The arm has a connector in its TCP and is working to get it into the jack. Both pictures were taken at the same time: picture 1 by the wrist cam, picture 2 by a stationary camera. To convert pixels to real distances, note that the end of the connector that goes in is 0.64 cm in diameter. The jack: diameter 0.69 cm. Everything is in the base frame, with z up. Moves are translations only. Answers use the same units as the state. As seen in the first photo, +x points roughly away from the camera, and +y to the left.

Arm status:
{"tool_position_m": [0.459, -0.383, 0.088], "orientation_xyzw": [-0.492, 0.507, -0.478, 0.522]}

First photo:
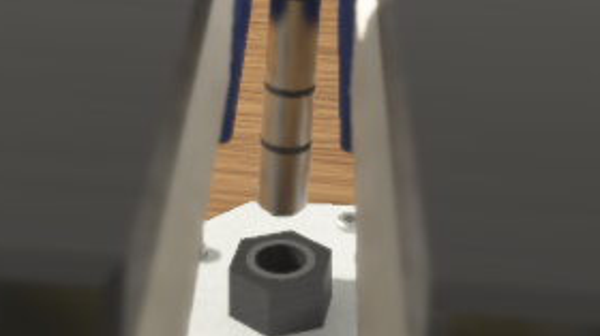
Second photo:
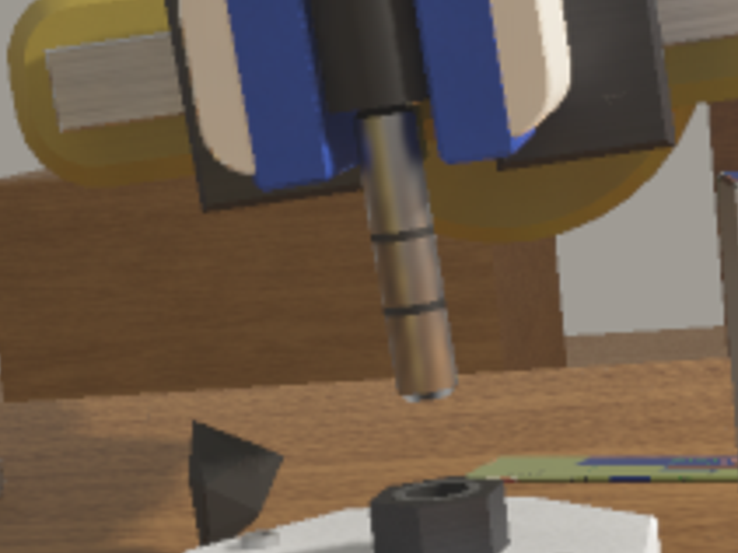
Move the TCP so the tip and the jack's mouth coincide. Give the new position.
[0.462, -0.383, 0.079]
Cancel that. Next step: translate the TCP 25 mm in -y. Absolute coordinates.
[0.459, -0.408, 0.088]
